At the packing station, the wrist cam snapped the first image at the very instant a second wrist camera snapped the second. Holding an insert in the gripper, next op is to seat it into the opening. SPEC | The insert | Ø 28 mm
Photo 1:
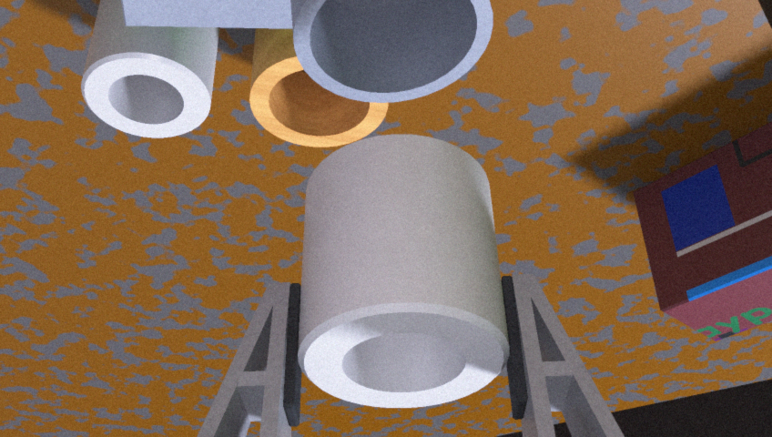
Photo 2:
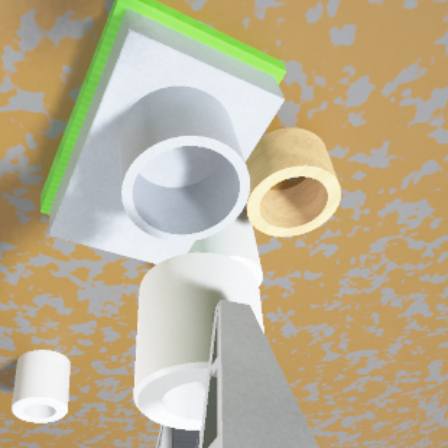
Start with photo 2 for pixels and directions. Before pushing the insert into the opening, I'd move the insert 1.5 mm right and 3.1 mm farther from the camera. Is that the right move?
Not yet. That move goes the wrong way. Swing the insert's back end 6.7° right and 2.7° closer to the camera, pivoting on its leading end. Move the insert 1.5 mm right and 3.1 mm closer to the camera. Then slide it straight in.
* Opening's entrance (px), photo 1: (393,36)
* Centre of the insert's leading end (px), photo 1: (397,197)
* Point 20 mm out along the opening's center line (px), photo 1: (408,124)
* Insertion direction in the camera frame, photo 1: [-0.11, -0.83, 0.54]
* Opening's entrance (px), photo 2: (186,193)
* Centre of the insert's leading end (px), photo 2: (199,293)
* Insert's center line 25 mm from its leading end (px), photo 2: (202,387)
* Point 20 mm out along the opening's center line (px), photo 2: (196,242)
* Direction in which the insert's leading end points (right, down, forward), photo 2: [-0.02, -0.79, 0.61]
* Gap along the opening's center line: 33.9 mm
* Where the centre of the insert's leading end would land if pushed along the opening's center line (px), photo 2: (182,203)
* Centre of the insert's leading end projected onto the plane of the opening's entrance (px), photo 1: (374,37)

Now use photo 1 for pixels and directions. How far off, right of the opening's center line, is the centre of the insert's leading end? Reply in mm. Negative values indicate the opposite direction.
-3.4

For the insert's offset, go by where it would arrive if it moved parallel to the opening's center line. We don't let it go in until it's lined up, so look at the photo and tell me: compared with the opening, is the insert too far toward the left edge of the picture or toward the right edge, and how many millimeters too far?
Toward the left edge, 3.4 mm
